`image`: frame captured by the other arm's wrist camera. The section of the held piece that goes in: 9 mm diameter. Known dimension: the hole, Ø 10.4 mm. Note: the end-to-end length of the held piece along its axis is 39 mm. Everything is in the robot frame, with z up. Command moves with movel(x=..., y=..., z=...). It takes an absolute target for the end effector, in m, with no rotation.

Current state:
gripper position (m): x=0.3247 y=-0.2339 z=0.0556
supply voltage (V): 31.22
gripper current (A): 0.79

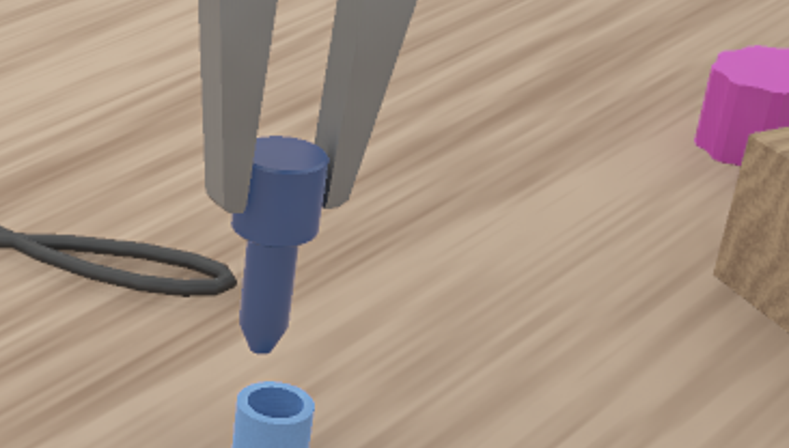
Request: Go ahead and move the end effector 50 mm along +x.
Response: movel(x=0.3747, y=-0.2339, z=0.0556)
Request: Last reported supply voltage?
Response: 31.22 V
